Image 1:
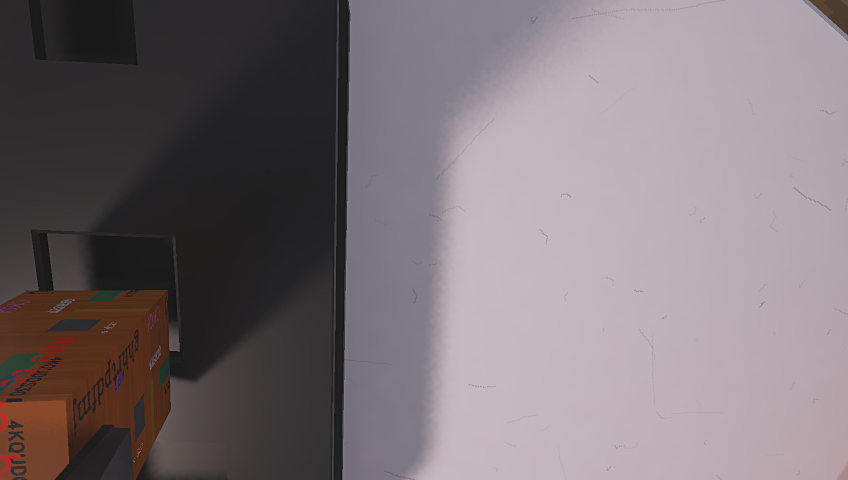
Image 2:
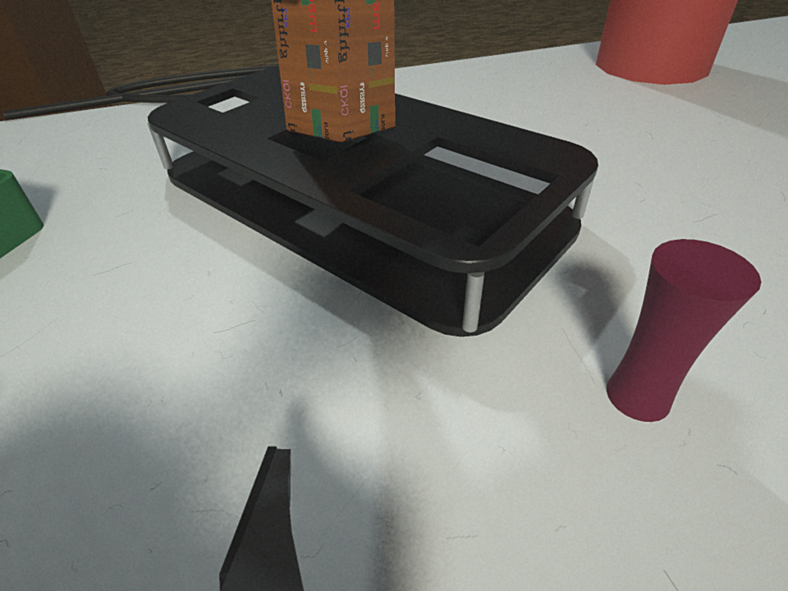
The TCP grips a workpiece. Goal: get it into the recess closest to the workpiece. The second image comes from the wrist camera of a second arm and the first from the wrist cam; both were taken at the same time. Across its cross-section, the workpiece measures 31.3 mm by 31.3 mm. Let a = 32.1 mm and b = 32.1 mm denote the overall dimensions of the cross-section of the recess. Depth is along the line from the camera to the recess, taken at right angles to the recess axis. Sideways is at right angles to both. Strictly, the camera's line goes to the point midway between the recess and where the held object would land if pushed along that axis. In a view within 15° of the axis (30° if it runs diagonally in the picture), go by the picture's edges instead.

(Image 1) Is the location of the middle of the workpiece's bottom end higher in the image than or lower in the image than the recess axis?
lower

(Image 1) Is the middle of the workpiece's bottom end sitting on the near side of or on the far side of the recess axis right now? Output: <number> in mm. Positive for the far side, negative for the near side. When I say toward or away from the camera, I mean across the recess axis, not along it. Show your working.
Image 1: tip at (102, 351), recess at (109, 298)
Image 2: tip at (341, 129), recess at (323, 134)
Let g be the gap along the axis, d the offset away from image 1's camera, and s the offset downward in image 1
s ≈ 8.7 mm
In image 1 it looks 9.4 mm out along the axis: 0.55 g + 0.84 d - 0.04 s = 9.4
In image 2 it looks 1.4 mm out along the axis: 0.91 g - 0.4 d - 0.05 s = 1.4
Solving: g = 5.5 mm, d = 8.0 mm
Answer: 8.0

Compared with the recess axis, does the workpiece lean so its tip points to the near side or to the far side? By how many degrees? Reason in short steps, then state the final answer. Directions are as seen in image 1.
Tip at (102, 351)
30 mm back along its center line: (52, 403)
If it were straight, that would be at (28, 419)
The difference has a component of 25.6 px to the near side
At about 4.47 px/mm, that's 25.6 / 4.47 = 5.7 mm
Its rear end leans asin(5.7 / 30) = 11° that way, so its tip points to the far side
Answer: far side, 11°
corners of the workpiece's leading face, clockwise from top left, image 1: (31, 292), (165, 292), (168, 405), (39, 411)
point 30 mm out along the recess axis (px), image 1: (38, 352)
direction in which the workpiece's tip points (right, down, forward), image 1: [-0.19, -0.17, 0.97]
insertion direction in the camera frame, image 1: [-0.03, -0.27, 0.96]
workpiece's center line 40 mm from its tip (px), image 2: (334, 18)
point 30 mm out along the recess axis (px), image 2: (314, 61)
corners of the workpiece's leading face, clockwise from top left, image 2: (289, 131), (341, 118), (392, 127), (341, 142)
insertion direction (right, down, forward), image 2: [0.03, 0.74, 0.67]
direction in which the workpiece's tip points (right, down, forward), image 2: [0.01, 0.86, 0.51]
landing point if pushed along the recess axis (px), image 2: (342, 142)
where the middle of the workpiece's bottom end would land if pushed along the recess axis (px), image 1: (113, 341)

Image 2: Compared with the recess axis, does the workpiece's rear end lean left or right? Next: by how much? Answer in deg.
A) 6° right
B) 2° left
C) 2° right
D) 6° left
C

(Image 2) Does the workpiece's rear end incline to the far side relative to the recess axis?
yes

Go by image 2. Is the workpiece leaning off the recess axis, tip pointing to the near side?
yes
